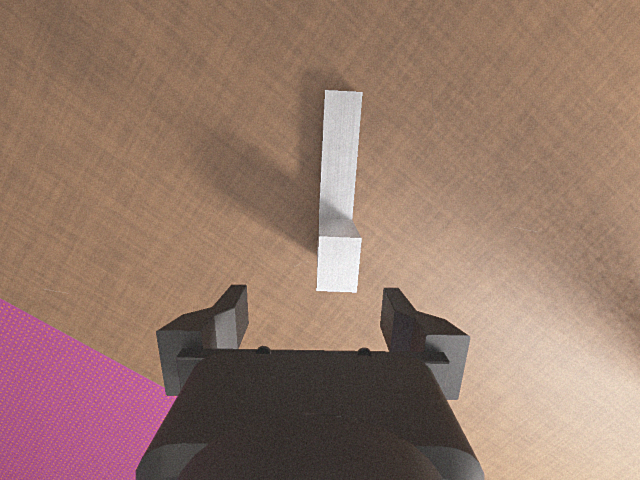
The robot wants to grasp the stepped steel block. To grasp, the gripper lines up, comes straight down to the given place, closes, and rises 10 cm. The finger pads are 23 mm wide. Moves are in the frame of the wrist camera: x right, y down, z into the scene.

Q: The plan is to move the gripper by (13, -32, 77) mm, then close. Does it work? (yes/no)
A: yes

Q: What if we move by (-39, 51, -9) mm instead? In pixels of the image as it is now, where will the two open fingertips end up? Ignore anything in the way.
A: (162, 416) and (305, 418)

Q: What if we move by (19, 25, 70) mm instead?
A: (296, 317) and (387, 319)

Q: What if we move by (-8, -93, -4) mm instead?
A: (230, 117) and (367, 121)

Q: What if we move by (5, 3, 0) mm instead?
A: (256, 311) and (390, 313)
